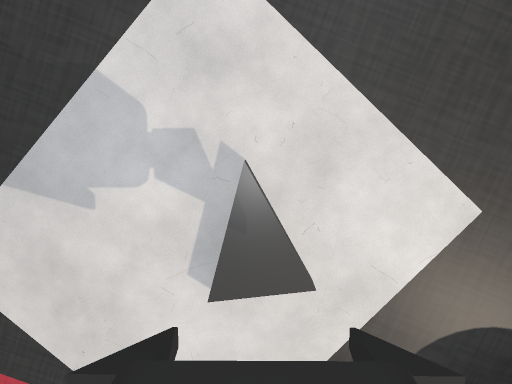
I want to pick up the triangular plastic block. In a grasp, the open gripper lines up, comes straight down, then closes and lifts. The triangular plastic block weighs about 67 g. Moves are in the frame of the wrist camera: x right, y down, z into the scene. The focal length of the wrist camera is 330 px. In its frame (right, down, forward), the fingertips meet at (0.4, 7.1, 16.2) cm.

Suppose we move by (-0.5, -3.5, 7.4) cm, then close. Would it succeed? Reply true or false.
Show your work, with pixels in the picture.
Open fingertips: (196, 242) and (313, 242)
Their height above the table: 0.7 cm
Way in: clear.
The fingers overlap it by 1.4 cm from their tips.
Width at the pads: 5.4 cm
Once gripped, the pads press on it about 20° from head-on.
Weight: about 67 g
Center of mass: (256, 248), 0.3 cm horizontally from the middle of where it's gripped
The pads can hold that.
Answer: true

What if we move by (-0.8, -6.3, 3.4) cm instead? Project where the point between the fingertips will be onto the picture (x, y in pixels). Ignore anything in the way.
(247, 206)
